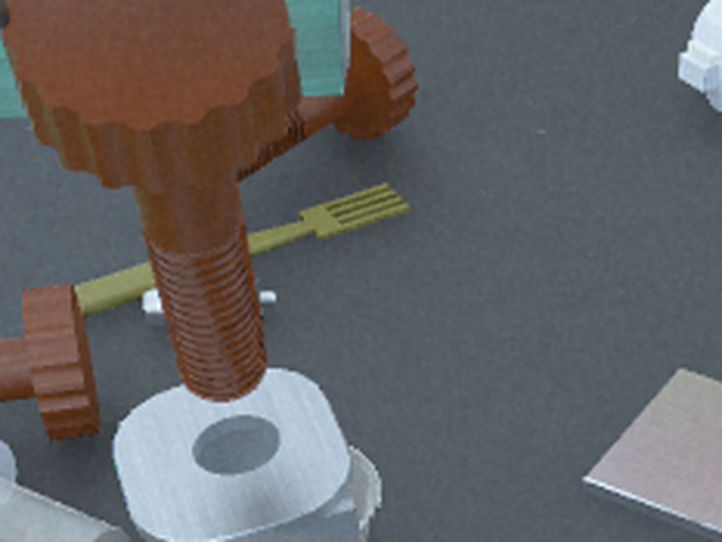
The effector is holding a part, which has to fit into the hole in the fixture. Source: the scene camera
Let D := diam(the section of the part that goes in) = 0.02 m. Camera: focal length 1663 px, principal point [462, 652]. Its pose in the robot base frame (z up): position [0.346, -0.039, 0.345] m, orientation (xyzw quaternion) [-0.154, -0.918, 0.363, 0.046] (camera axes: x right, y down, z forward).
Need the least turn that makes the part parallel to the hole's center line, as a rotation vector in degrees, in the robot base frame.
[18, 0, -1]

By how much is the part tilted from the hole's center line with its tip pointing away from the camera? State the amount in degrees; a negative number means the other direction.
18.3

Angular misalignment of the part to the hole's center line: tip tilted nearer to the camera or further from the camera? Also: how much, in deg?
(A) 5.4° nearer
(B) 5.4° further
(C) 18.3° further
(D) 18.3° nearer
C

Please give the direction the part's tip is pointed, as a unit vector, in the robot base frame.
[-0.06, -0.32, -0.95]

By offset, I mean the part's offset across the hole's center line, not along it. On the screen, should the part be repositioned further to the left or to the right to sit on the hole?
It should be repositioned further to the left.

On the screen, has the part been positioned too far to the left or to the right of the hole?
It has been positioned too far to the right.

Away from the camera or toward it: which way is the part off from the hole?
away

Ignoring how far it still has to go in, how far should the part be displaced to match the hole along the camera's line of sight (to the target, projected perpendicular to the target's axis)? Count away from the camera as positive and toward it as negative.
-3.4 mm

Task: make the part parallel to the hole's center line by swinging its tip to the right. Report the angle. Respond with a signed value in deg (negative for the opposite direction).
1.4

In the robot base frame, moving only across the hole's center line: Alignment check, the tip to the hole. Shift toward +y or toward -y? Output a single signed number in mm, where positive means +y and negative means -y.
3.3

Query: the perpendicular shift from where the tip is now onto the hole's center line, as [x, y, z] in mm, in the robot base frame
[1.7, 3.3, -0.1]
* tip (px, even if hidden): [223, 366]
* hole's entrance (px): [236, 444]
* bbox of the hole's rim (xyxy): [192, 415, 280, 475]
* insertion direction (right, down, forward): [0.10, 0.66, 0.74]
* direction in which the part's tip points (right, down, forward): [-0.01, 0.41, 0.91]
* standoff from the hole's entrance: 19.4 mm
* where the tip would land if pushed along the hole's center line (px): [240, 433]
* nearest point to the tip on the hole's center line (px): [219, 377]
